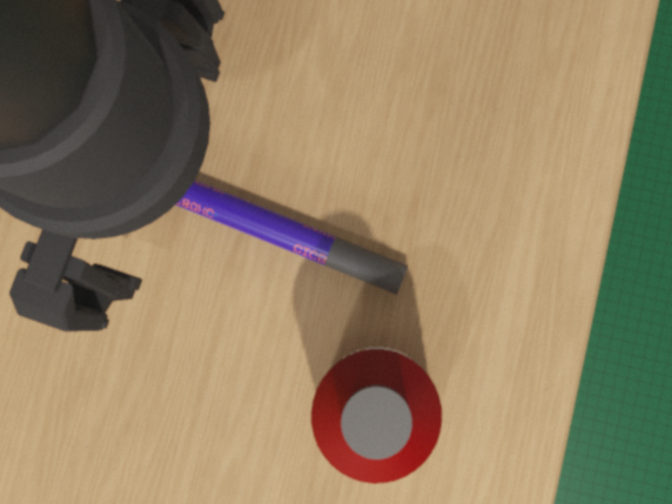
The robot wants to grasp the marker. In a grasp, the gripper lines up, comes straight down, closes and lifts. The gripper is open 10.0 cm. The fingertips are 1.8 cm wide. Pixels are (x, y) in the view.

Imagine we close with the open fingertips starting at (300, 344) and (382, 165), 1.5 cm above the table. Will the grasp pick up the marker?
No
